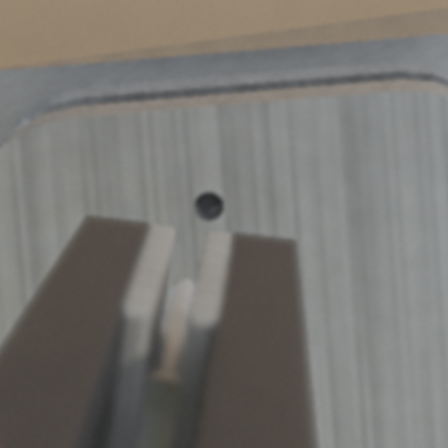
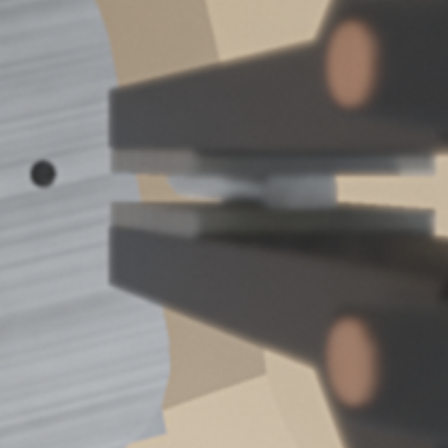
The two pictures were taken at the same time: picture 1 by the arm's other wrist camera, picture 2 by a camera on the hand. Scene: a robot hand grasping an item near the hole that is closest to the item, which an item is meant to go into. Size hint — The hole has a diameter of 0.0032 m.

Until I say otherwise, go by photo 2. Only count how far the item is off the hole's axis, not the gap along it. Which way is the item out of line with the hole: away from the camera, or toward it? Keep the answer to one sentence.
It is out of line away from the camera.
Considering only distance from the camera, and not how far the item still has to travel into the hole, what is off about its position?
It is too far from the camera
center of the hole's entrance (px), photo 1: (208, 206)
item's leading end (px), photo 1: (187, 281)
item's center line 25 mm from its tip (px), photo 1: (161, 408)
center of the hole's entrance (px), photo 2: (43, 174)
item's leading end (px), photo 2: (168, 179)
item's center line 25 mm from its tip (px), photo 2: (292, 191)
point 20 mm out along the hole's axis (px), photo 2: (106, 179)
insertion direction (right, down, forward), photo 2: [-0.19, 0.00, 0.98]
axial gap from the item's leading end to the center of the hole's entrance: 29.1 mm
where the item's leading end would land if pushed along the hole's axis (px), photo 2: (66, 172)
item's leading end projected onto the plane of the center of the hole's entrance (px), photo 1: (210, 180)
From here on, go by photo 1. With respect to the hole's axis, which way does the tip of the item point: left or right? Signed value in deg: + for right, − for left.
-0.5
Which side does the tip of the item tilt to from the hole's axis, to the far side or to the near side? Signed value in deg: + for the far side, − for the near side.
0.1
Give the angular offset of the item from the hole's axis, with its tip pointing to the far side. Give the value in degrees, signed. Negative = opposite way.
0.1
